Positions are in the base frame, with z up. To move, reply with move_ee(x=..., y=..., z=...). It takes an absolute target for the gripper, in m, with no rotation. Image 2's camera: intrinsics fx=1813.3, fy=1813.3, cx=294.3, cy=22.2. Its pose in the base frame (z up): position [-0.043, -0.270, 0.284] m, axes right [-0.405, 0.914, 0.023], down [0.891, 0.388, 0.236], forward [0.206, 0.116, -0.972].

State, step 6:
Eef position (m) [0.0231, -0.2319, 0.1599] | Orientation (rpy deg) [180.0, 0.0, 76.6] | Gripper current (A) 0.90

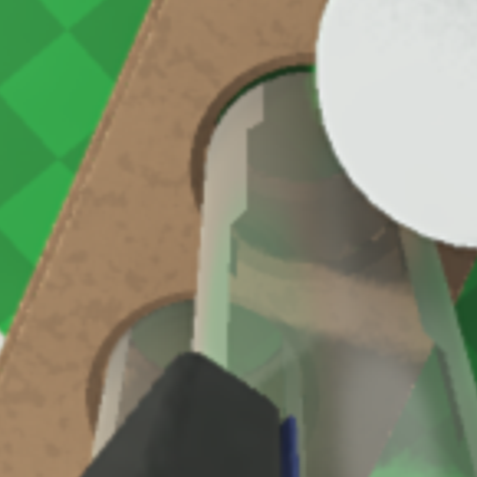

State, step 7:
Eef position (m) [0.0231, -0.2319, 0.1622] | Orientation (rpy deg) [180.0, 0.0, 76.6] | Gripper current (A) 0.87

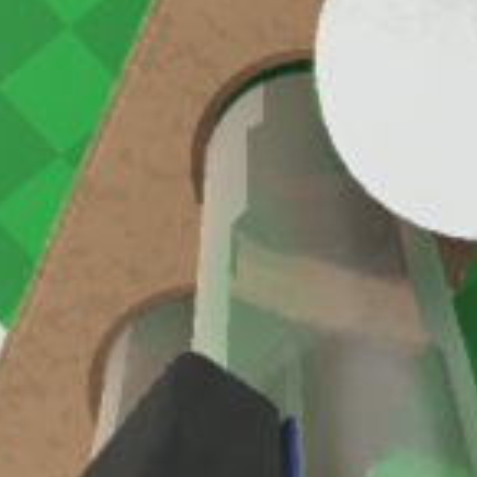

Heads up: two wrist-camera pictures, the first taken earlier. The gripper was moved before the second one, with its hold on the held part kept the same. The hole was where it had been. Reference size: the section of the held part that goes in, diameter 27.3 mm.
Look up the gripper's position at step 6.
[0.0231, -0.2319, 0.1599]
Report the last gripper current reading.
0.87 A
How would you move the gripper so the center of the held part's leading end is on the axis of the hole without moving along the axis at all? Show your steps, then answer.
Now at [0.0231, -0.2319, 0.1622]
Move by [0.0000, 0.0003, 0.0000]
x: 0.0231 + 0.0000 = 0.0231
y: -0.2319 + 0.0003 = -0.2316
z: 0.1622 + 0.0000 = 0.1622
=> move_ee(x=0.0231, y=-0.2316, z=0.1622)
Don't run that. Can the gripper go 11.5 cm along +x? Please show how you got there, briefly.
Now at [0.0231, -0.2319, 0.1622]
Move by [0.1150, 0.0000, 0.0000]
x: 0.0231 + 0.1150 = 0.1381
y: -0.2319 + 0.0000 = -0.2319
z: 0.1622 + 0.0000 = 0.1622
=> move_ee(x=0.1381, y=-0.2319, z=0.1622)
